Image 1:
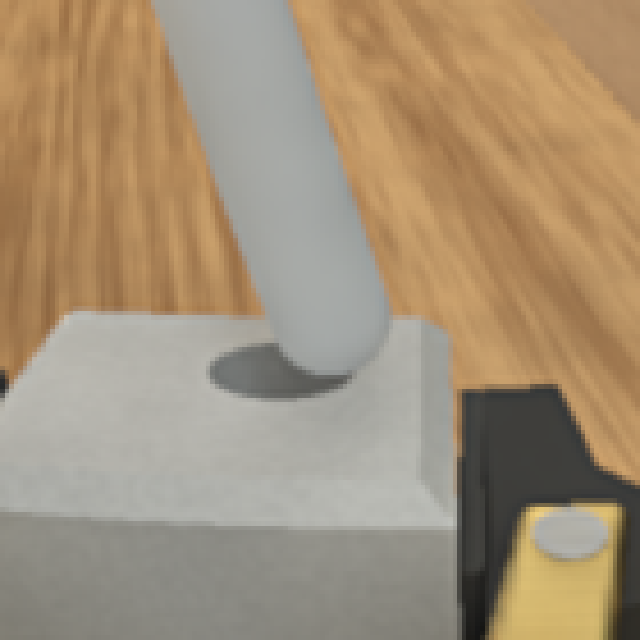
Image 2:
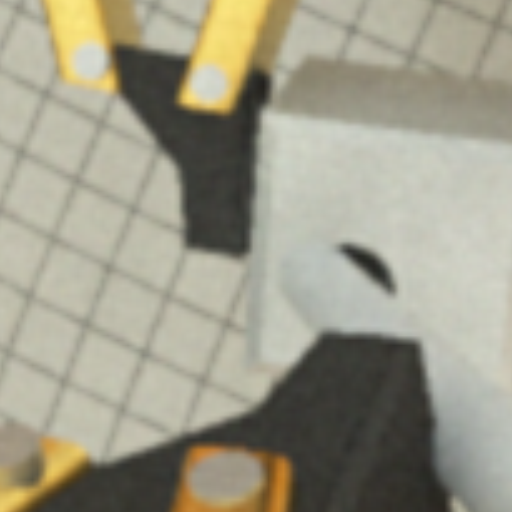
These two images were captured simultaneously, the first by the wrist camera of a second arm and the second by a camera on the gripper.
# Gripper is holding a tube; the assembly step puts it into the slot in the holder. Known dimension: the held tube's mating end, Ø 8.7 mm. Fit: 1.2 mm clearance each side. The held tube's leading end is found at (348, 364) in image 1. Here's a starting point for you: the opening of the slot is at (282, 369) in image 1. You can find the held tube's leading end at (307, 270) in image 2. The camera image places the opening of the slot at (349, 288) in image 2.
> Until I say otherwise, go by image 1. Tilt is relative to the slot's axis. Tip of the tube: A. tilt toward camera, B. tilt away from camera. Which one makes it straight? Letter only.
A
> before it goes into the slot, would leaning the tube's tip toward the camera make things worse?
no
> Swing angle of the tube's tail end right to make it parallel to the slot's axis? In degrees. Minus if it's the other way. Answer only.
16.3
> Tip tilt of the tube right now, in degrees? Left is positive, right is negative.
-16.3°
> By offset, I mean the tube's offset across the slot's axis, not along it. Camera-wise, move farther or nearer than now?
Farther
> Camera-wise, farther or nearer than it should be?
Nearer
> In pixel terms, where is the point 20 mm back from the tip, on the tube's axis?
(260, 120)
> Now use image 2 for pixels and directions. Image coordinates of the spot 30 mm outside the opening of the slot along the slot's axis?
(328, 373)
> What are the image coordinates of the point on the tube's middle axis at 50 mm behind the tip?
(410, 374)
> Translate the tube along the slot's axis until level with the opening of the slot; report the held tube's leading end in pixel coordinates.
(308, 267)
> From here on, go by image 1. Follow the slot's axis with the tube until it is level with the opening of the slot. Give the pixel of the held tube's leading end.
(349, 380)
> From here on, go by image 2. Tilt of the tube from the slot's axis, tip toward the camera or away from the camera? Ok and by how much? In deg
Away, 10.7°
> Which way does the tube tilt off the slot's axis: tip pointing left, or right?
Left
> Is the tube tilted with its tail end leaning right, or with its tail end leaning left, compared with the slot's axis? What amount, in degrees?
Right, 13.7°
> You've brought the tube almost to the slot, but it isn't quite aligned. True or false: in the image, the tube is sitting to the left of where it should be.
True
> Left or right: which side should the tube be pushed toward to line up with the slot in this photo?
right
